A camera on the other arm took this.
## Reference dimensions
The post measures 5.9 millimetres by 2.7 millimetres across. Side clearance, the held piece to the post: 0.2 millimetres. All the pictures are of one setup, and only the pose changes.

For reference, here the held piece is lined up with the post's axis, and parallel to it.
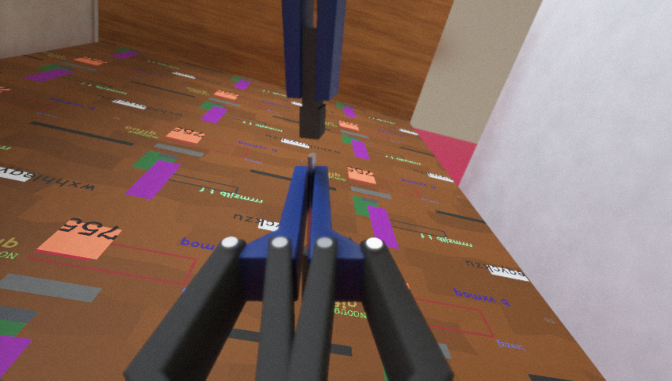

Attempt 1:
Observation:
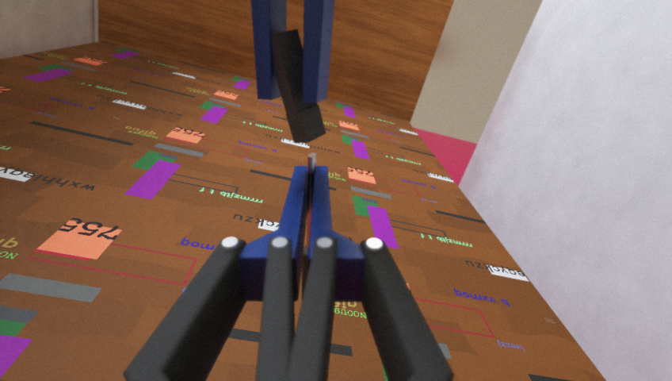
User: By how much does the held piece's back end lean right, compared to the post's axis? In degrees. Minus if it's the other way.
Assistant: -16
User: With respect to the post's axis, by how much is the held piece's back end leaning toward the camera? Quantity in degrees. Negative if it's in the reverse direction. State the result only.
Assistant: -4
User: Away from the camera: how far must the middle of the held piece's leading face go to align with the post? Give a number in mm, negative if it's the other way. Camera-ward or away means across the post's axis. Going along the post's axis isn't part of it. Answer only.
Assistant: 3
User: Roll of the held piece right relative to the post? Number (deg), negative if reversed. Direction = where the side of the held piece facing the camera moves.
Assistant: -27
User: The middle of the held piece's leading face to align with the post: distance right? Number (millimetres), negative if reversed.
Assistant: 1
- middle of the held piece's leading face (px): [310, 138]
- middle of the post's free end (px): [312, 155]

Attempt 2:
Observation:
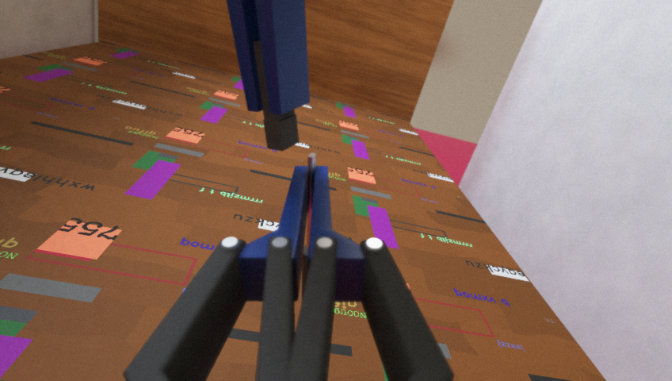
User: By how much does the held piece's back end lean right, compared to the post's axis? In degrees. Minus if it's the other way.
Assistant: -6
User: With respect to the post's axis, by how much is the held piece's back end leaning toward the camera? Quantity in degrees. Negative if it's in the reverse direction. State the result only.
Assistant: 2
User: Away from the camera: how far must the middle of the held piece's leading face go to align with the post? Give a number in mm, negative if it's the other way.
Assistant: 0
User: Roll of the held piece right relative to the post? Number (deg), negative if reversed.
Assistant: -20
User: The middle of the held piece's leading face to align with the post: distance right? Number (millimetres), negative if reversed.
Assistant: 12
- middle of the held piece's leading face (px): [283, 145]
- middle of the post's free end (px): [312, 155]

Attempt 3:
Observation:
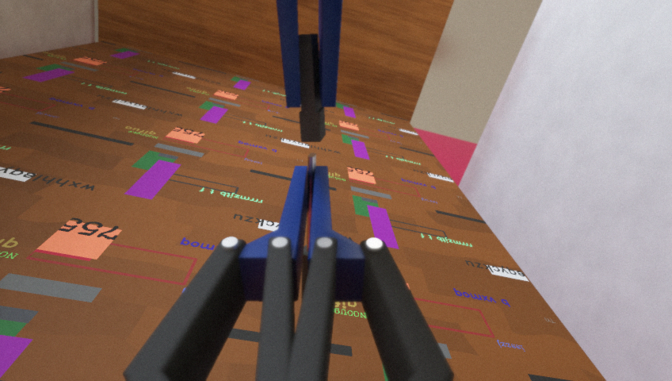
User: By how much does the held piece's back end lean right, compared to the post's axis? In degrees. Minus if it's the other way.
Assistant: -5
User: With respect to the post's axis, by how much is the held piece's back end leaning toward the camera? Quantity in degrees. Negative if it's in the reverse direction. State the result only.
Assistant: -1
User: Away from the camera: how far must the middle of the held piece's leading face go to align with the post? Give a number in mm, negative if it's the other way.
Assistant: -3
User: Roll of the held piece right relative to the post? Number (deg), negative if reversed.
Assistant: 1
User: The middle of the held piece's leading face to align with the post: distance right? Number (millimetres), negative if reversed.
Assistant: -1
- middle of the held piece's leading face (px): [313, 138]
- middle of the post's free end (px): [312, 155]

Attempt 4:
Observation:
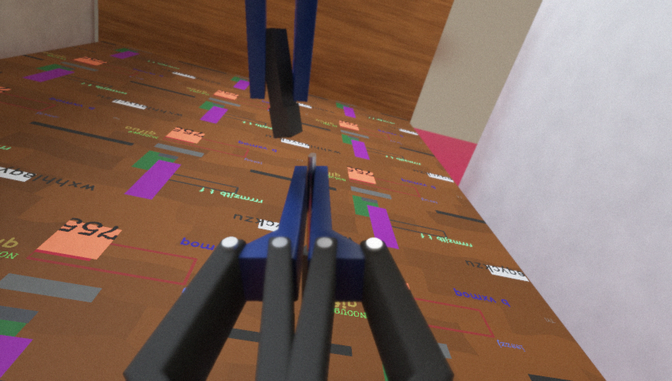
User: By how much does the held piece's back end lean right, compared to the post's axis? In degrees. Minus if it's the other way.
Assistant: -8
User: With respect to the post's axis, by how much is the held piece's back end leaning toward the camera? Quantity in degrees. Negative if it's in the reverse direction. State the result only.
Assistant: -5
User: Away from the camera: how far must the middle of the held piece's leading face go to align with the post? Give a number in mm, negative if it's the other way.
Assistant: -2
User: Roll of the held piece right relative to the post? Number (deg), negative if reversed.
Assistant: -9
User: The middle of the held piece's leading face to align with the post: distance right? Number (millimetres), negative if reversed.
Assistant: 10
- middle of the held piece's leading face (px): [288, 134]
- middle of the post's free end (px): [312, 155]

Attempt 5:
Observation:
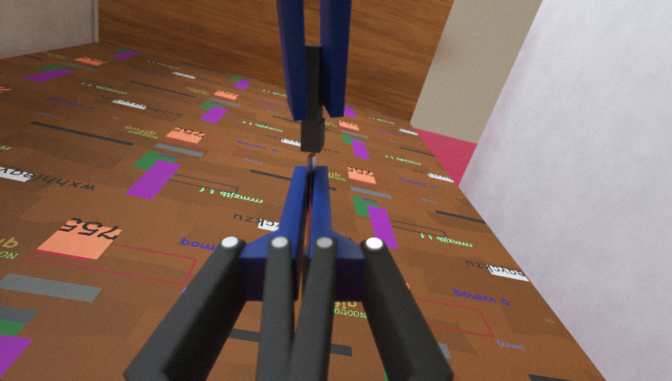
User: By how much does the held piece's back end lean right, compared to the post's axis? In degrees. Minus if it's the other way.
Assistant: 0
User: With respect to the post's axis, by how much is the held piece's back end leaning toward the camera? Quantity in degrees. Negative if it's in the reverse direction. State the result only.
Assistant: 0
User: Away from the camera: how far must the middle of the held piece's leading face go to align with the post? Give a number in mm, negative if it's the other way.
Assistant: -1
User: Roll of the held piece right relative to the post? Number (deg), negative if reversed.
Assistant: 3
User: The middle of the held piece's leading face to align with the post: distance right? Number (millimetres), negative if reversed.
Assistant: 0
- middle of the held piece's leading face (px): [312, 148]
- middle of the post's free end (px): [312, 155]

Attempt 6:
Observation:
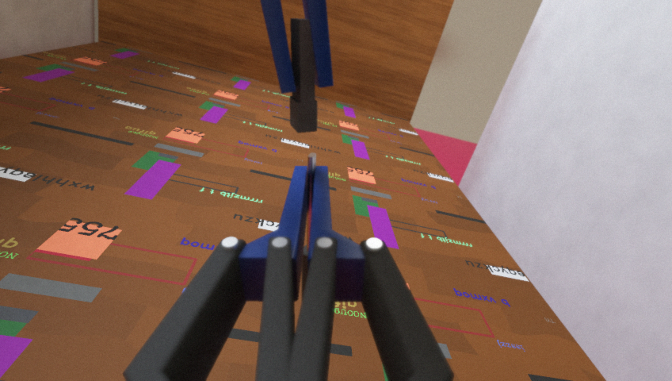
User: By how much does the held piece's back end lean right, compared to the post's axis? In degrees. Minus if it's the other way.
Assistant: -1
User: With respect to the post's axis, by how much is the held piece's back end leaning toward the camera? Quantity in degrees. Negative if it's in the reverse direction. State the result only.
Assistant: 2
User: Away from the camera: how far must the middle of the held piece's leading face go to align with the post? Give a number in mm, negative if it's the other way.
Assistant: 0
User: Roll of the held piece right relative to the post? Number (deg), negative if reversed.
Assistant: 32
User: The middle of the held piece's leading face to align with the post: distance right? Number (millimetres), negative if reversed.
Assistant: 4
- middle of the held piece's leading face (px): [303, 128]
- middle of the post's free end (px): [312, 155]

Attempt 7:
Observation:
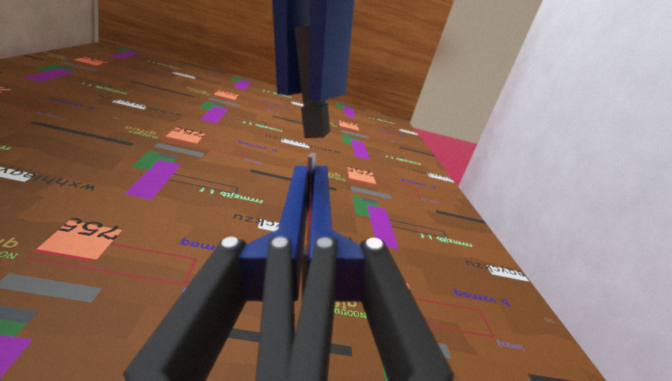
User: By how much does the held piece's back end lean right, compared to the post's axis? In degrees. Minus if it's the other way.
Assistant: -7
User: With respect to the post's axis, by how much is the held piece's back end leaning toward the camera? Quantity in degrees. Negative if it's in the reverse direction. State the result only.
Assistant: -5
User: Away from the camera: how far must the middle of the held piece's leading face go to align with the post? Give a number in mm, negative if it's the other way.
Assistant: 1
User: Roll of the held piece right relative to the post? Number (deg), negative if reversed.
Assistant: -2
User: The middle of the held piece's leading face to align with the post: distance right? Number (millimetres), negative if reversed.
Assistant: -2
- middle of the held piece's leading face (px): [317, 135]
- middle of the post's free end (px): [312, 155]
